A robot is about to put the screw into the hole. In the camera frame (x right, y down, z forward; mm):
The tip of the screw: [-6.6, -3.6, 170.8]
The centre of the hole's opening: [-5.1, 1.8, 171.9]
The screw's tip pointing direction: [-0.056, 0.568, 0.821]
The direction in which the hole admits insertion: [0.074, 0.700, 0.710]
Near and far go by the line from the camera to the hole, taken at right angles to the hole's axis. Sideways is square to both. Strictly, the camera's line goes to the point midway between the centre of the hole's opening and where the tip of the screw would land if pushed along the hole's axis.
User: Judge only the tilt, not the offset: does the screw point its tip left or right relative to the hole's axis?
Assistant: Left
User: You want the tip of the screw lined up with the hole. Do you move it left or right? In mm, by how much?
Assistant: Right, 0.8 mm
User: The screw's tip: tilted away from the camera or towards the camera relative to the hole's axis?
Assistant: Away
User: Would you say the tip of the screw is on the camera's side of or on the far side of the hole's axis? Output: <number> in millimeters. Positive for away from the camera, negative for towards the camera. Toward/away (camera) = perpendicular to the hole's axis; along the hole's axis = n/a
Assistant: +3.2
